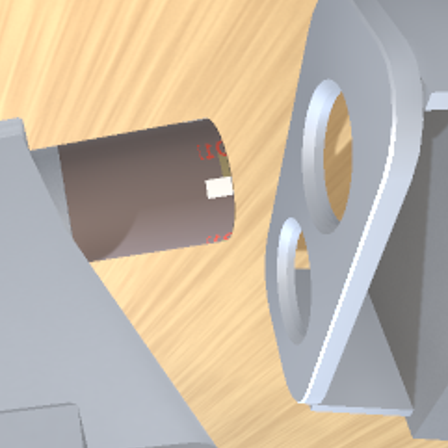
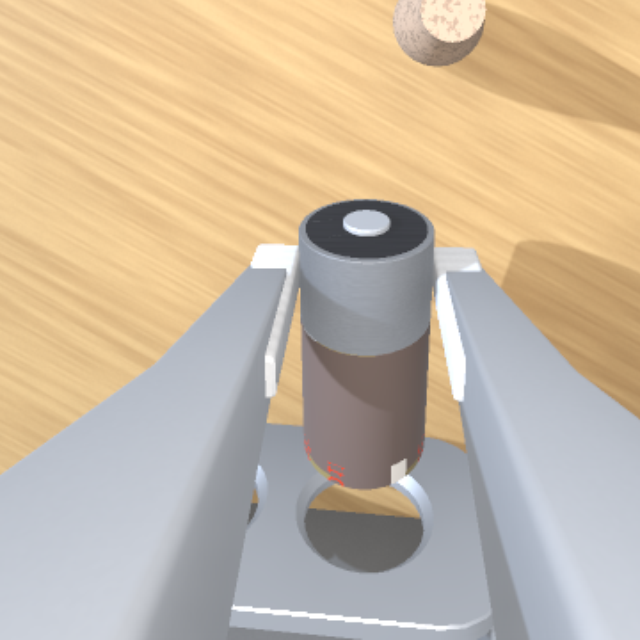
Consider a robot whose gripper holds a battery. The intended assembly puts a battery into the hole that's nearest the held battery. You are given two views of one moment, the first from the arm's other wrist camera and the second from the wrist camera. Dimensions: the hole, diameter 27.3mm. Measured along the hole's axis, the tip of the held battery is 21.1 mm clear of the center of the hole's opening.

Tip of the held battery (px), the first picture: (216, 179)
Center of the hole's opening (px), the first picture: (324, 157)
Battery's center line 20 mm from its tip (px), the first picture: (119, 195)
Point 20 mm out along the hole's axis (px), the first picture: (219, 162)
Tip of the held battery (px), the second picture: (364, 435)
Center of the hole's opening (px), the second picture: (364, 509)
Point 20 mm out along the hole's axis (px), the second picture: (369, 427)
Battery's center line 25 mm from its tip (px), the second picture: (365, 337)
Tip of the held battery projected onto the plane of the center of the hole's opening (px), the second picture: (358, 524)
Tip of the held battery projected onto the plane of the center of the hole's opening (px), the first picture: (328, 175)
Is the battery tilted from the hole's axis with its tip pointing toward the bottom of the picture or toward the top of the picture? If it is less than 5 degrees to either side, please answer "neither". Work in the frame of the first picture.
Up
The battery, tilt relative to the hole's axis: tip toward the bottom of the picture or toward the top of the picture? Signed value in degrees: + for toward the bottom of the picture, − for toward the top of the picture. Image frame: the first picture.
-8
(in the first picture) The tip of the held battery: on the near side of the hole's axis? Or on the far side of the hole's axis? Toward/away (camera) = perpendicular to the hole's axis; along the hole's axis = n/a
Near side
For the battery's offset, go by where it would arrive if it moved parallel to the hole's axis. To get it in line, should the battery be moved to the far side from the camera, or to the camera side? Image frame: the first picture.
To the far side from the camera, 2.6 mm.
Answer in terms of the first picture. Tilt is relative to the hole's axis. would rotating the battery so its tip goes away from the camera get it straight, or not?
no
